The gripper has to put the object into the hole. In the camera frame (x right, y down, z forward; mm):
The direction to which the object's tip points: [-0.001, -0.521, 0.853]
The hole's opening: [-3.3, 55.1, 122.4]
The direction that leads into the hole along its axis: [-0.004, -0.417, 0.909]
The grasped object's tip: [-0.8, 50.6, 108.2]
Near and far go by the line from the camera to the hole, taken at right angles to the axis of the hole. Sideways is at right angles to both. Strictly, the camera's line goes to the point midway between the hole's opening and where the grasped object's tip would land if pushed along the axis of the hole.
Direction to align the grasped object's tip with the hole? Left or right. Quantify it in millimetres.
2.3 mm left

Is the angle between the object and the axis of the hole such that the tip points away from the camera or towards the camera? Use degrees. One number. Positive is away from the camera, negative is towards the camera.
-7

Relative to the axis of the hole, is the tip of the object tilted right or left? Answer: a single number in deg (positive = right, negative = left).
0

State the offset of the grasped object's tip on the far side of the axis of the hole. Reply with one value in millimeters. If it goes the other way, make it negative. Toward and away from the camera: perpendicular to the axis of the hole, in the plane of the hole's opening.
-10.0
